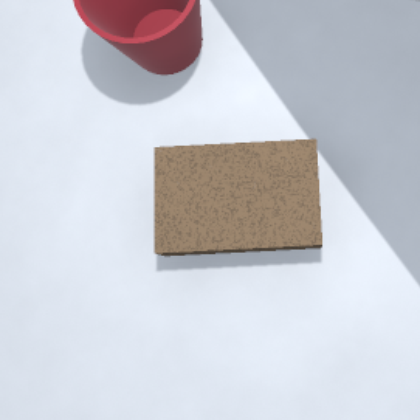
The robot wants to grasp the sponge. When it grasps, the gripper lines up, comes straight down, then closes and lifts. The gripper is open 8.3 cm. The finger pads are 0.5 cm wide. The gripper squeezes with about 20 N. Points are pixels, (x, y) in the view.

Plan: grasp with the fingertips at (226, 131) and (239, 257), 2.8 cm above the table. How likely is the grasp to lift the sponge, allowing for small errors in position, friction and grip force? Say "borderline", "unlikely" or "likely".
borderline
